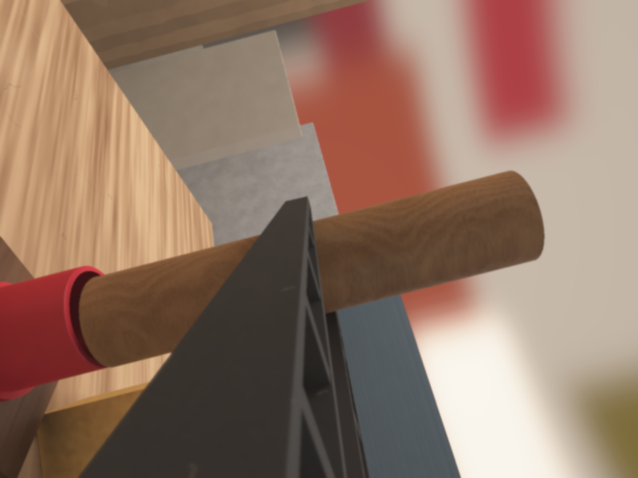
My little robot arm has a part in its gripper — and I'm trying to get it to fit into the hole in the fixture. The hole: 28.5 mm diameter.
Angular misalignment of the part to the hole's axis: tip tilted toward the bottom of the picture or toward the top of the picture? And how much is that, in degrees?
0°
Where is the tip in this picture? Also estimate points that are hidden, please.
[107, 321]
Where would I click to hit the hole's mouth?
[98, 315]
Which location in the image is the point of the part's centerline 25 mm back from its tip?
[186, 301]
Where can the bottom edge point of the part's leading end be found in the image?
[117, 366]
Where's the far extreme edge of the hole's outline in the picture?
[120, 310]
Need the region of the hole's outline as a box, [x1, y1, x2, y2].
[69, 270, 122, 362]
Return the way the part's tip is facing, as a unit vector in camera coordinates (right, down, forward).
[-0.97, 0.25, 0.02]
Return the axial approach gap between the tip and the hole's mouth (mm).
2
